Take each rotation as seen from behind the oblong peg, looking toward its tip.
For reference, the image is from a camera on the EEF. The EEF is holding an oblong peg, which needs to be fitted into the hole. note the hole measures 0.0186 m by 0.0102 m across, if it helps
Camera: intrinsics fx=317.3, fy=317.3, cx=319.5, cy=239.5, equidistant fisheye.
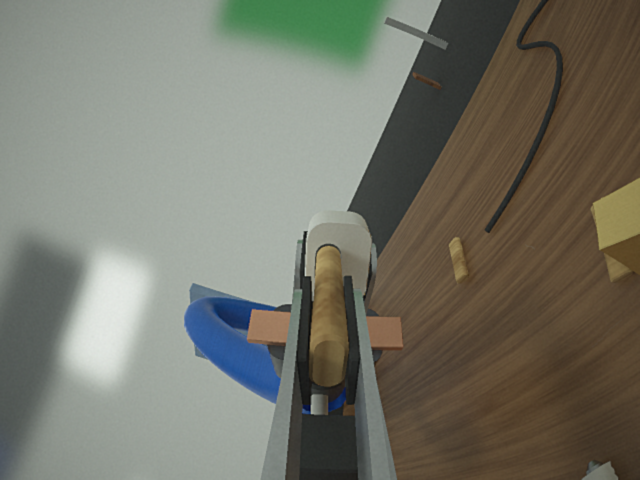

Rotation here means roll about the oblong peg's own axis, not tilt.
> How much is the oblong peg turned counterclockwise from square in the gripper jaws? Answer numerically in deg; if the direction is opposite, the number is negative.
-4
